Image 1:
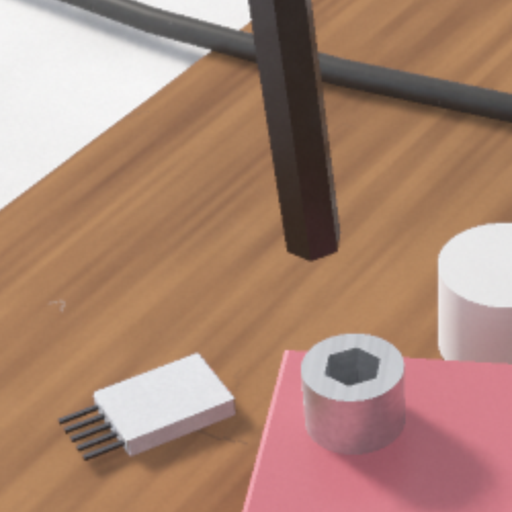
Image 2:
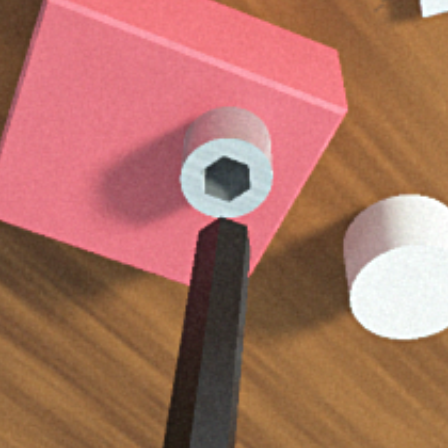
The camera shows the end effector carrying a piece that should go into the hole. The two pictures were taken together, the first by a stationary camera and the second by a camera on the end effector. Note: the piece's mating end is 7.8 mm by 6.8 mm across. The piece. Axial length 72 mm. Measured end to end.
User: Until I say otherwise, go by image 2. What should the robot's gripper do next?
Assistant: Swing the piece's back end 3° right and 4° farther from the camera, pivoting on its tip. Twist it 3° clockwise, as seen from its back end. Shift the piece 4.4 mm farther from the camera. Then slide it straight in.

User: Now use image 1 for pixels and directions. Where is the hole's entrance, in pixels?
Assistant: (352, 366)

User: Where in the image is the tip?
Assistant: (314, 244)

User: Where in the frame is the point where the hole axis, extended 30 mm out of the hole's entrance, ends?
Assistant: (343, 193)

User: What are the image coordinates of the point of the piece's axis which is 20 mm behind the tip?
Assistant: (297, 124)

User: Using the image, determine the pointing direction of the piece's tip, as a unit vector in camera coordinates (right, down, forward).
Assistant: [0.02, 0.69, 0.72]

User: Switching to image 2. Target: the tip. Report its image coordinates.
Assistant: (224, 238)

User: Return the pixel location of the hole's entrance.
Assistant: (226, 179)

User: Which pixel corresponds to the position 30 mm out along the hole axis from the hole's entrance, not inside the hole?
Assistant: (225, 295)

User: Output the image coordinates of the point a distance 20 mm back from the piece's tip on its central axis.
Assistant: (214, 323)

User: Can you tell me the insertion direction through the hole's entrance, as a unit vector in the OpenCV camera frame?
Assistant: [0.10, -0.69, 0.72]

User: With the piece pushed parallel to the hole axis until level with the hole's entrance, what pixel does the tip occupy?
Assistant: (225, 155)

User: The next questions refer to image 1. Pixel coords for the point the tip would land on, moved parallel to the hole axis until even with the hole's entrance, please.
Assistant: (323, 373)

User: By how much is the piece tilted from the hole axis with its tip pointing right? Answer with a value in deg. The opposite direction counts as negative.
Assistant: 3

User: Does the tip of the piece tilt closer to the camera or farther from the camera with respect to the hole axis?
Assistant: Farther

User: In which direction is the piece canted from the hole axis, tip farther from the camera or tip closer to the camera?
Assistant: Farther
